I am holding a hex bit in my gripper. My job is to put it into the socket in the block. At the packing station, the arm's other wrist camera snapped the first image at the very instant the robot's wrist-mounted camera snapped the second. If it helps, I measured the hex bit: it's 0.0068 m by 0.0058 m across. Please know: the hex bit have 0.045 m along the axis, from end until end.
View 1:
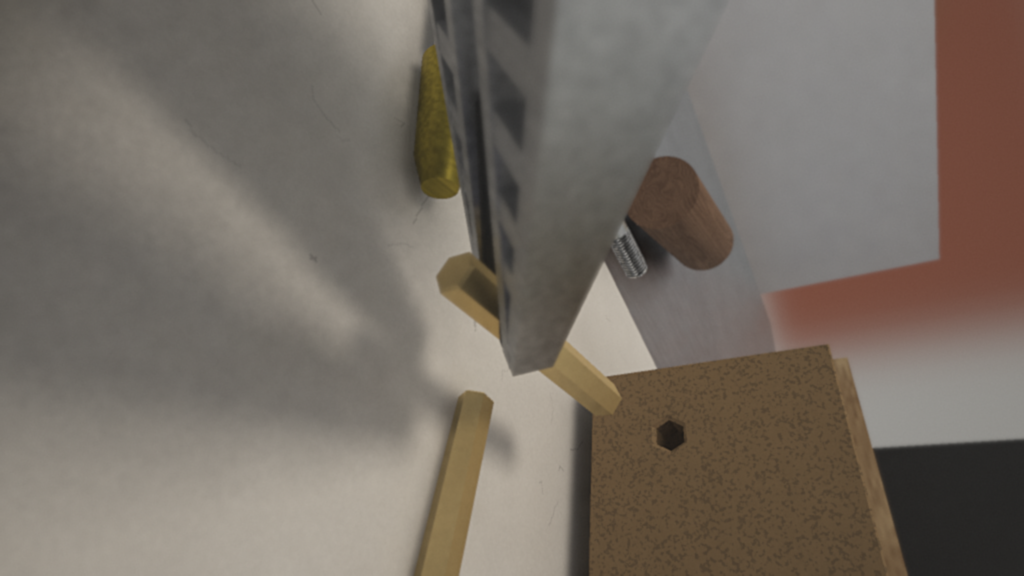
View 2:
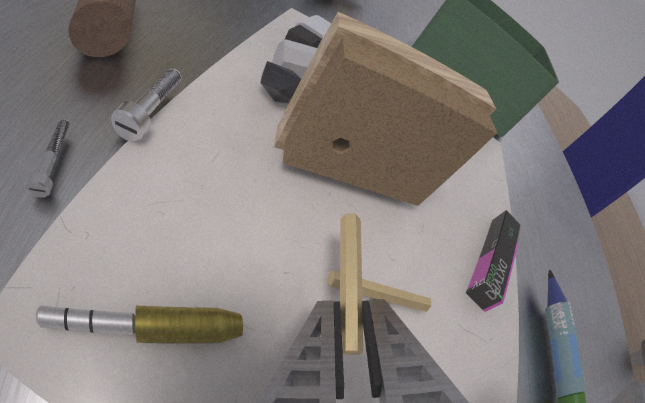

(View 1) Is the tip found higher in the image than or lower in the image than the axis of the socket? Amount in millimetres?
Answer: 3.7 mm lower

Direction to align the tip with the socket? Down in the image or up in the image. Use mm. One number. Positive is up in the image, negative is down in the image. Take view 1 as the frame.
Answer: 3.7

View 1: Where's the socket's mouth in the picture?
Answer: [668, 434]

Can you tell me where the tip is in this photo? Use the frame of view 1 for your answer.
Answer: [606, 400]

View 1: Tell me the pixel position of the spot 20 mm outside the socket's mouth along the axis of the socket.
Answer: [637, 400]

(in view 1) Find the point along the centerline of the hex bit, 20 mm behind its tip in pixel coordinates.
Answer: [551, 354]

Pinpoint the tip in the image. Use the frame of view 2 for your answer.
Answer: [350, 217]

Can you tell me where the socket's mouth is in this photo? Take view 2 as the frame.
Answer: [341, 146]

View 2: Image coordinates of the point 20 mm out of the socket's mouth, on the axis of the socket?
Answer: [342, 186]

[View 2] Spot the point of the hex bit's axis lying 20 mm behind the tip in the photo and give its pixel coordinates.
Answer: [351, 273]

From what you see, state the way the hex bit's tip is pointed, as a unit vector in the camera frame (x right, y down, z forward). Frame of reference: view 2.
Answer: [0.03, -0.83, 0.56]

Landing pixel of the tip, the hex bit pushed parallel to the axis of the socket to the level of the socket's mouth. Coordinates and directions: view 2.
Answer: [347, 153]

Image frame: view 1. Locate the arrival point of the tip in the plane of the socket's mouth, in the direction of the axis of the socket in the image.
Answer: [659, 452]
